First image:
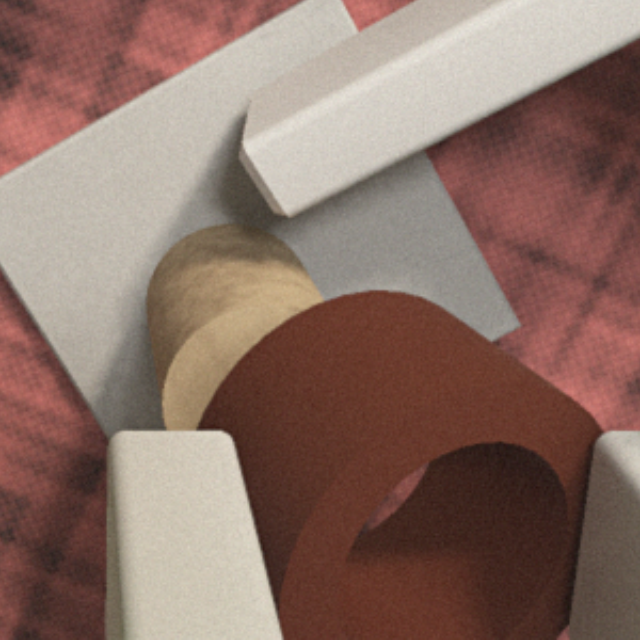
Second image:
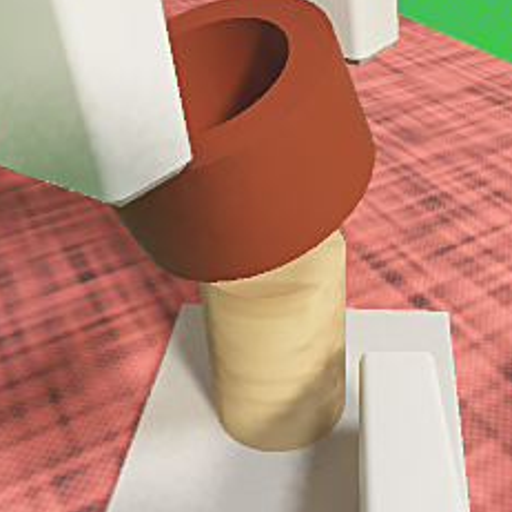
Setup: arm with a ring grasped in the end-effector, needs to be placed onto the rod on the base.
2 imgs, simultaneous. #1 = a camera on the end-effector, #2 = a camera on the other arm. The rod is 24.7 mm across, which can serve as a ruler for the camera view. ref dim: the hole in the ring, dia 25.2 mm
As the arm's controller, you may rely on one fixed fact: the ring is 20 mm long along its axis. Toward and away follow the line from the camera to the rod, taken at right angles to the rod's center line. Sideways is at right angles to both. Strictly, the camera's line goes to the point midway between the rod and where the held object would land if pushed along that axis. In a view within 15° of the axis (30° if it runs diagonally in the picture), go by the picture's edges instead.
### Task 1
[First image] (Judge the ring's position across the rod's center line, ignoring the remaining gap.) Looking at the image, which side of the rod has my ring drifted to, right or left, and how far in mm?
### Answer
Right, 6 mm
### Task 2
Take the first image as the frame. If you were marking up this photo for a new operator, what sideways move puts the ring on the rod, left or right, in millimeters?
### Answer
Left, 6 mm
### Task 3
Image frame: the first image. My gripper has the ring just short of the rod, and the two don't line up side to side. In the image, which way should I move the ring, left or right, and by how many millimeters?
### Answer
Left, 6 mm
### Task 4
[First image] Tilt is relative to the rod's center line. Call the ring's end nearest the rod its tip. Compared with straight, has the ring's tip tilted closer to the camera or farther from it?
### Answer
Closer to the camera.
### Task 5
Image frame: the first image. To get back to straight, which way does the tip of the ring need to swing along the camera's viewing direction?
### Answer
Away from the camera
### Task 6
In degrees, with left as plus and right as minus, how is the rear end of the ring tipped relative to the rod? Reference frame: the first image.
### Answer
-16°
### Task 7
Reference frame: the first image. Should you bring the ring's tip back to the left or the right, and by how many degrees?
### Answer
The right, 16°
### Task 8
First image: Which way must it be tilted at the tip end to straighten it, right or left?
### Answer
right
